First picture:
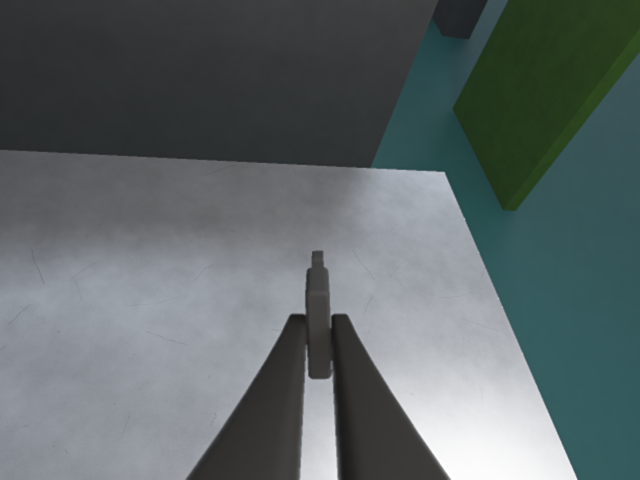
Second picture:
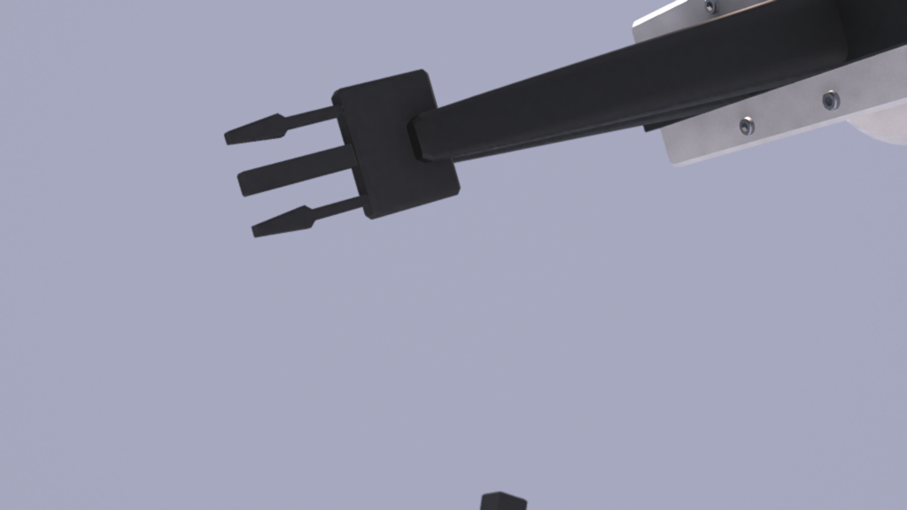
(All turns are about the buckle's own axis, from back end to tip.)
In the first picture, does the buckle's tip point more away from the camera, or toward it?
Away
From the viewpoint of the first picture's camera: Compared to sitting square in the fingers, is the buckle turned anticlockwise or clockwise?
Anticlockwise
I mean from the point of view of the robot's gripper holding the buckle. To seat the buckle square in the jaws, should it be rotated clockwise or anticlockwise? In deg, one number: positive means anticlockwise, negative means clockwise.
-2
